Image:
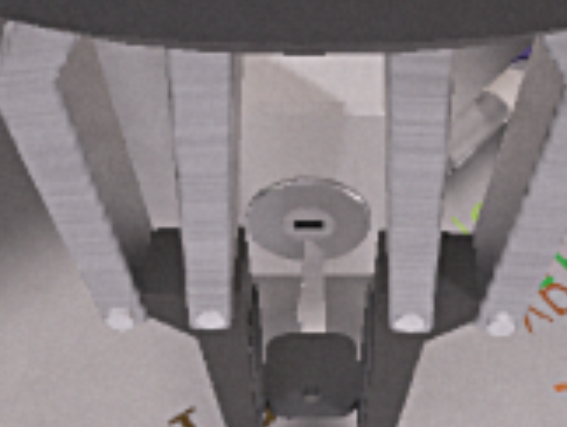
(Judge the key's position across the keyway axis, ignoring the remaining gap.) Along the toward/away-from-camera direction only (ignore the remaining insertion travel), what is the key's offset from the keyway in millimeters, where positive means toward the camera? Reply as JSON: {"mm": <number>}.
{"mm": -3.3}
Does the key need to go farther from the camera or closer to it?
Closer to the camera, by 3.3 mm.
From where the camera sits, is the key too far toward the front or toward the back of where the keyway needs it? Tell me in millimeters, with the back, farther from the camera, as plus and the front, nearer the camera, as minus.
+3.3 mm
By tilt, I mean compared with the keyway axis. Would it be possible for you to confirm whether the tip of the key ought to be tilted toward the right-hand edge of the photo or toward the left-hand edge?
It ought to be tilted toward the right-hand edge.
